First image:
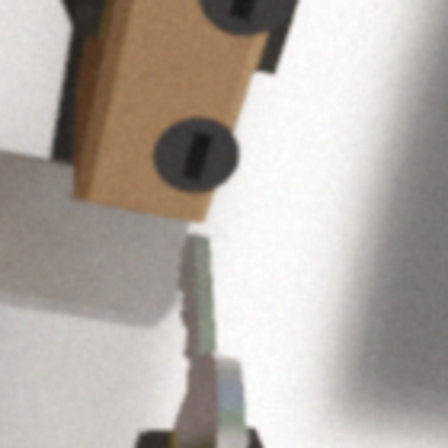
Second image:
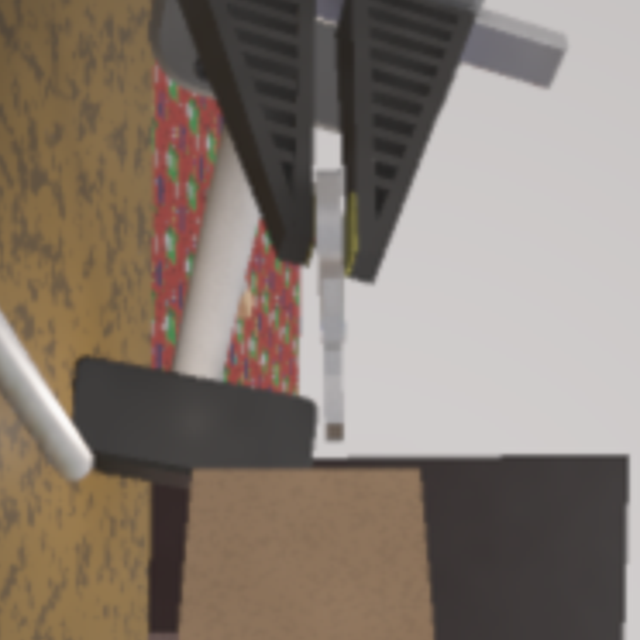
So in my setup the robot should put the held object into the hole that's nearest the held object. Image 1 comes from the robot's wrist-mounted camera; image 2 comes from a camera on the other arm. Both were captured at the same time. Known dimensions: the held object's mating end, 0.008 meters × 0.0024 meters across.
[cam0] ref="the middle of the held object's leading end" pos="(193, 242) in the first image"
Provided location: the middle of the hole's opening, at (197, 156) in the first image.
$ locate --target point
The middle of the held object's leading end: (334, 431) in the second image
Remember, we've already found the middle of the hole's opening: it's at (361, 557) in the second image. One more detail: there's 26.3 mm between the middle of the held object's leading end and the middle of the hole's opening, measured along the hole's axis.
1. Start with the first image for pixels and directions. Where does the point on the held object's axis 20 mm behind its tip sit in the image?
(198, 341)
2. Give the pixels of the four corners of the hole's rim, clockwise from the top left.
(194, 130), (213, 134), (199, 181), (180, 177)
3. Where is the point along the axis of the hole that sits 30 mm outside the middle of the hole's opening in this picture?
(204, 282)
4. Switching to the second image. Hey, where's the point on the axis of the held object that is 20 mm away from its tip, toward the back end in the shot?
(332, 336)
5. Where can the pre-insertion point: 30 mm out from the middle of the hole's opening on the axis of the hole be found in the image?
(355, 388)
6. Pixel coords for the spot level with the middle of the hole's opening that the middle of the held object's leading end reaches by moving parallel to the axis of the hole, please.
(337, 581)
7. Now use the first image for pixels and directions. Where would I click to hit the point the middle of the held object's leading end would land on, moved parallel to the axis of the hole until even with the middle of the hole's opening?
(187, 133)
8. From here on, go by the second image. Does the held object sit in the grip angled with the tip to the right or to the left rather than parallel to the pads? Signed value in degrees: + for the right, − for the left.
0
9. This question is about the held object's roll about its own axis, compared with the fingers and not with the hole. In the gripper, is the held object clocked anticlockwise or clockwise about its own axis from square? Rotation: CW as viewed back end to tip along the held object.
Clockwise
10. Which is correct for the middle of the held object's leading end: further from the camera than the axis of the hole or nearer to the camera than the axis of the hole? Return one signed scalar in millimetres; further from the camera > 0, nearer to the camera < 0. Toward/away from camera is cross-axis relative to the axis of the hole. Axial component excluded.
3
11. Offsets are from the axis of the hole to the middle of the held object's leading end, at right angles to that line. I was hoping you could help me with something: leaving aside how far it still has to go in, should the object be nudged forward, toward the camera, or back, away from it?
forward
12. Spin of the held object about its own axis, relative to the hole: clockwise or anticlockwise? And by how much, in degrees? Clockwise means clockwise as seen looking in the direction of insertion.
3° clockwise
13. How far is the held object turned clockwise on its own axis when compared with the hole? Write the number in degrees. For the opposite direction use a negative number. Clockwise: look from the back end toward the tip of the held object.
3
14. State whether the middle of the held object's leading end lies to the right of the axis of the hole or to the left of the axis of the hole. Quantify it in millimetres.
3 mm left
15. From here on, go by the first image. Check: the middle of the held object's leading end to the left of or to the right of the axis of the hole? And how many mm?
1 mm left
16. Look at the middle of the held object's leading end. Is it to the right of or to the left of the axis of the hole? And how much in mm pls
1 mm left
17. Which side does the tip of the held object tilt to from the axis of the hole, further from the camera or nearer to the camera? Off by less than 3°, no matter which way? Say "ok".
ok
